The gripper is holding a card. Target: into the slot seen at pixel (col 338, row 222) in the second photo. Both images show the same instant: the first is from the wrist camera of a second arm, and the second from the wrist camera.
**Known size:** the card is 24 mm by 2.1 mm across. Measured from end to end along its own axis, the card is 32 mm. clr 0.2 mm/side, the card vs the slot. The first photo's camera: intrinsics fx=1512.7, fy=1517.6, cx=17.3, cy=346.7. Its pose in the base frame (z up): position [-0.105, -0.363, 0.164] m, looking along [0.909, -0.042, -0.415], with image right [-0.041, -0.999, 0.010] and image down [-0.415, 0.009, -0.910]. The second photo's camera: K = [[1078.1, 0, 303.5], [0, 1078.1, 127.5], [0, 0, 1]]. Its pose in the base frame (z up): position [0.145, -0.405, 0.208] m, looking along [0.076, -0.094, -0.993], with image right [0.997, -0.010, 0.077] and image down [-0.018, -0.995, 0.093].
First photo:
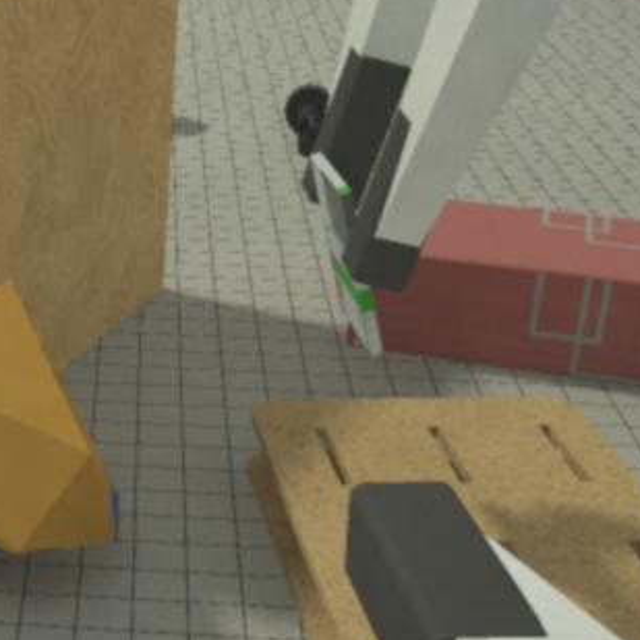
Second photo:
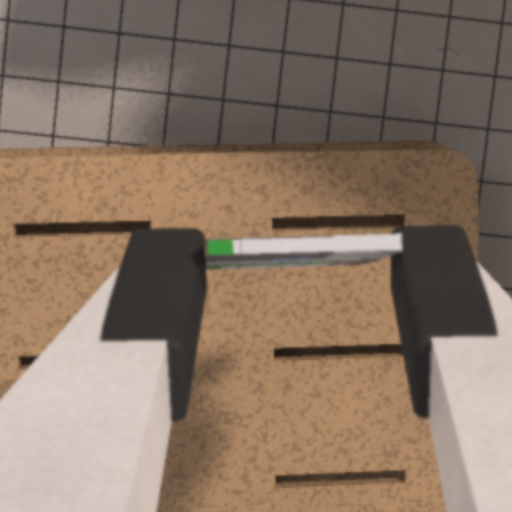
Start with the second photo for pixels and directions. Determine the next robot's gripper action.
Swing the card's back end 16° toward the bottom of the picture, pivoting on its leading end. Move the card 11.6 mm right. Then push it straight in.
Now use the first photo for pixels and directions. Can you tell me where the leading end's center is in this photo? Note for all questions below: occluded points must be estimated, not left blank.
[360, 329]
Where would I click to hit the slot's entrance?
[332, 455]
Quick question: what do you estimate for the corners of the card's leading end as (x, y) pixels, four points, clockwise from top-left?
[340, 307], [350, 304], [382, 353], [371, 356]
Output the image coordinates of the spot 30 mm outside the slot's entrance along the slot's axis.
[347, 321]
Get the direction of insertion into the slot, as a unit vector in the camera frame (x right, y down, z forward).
[-0.01, 0.91, 0.41]
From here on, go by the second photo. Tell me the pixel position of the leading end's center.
[286, 260]
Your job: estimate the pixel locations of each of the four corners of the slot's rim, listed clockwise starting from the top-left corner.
[271, 217], [405, 214], [405, 227], [272, 231]
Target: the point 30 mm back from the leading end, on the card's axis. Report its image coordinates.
[303, 246]
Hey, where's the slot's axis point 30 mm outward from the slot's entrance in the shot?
[359, 257]
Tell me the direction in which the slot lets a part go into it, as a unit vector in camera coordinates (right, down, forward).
[-0.08, -0.09, 0.99]
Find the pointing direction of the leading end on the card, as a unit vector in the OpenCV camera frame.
[-0.09, 0.18, 0.98]
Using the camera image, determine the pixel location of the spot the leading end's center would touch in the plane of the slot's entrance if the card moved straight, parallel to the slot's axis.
[275, 220]
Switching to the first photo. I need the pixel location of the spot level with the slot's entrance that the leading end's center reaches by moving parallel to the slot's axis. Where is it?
[343, 483]
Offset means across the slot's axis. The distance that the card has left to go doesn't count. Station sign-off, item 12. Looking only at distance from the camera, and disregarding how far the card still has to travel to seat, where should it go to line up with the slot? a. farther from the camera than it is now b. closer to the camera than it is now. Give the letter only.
a
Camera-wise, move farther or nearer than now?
Farther
